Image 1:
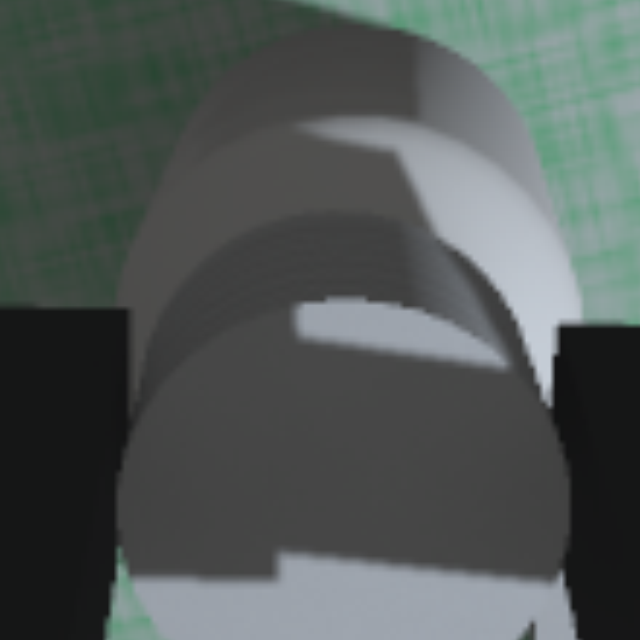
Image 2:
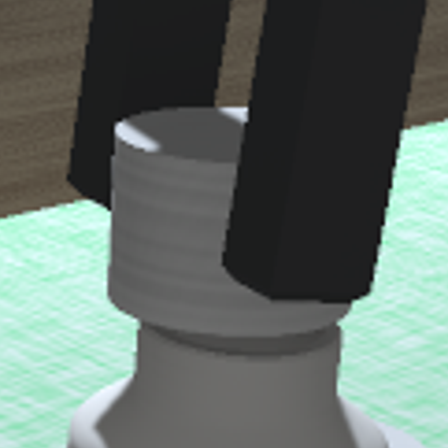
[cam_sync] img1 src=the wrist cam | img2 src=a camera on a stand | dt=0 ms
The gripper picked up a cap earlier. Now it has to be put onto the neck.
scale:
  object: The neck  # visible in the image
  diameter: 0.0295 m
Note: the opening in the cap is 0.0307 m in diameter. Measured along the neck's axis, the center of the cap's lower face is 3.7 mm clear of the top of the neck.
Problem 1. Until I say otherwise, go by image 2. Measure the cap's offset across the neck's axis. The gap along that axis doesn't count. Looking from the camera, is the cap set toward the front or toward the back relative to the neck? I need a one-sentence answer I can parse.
It is set toward the front.
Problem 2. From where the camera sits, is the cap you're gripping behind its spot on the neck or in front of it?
In front
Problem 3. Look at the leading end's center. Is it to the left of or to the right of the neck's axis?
Left
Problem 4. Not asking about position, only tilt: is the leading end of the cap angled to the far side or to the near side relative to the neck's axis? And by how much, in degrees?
Near side, 2.5°
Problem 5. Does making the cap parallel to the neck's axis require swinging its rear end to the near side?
Yes
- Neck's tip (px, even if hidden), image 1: (342, 412)
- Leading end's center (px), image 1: (336, 397)
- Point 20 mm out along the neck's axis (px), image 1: (337, 506)
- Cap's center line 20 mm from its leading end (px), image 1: (342, 493)
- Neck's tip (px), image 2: (241, 321)
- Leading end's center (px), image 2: (228, 300)
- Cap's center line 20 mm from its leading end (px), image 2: (238, 162)
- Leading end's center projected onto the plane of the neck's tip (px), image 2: (225, 325)
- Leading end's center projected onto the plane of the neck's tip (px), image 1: (337, 382)
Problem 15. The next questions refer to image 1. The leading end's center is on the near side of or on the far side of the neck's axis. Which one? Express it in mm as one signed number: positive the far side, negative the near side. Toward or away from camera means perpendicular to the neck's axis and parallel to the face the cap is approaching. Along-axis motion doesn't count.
-3
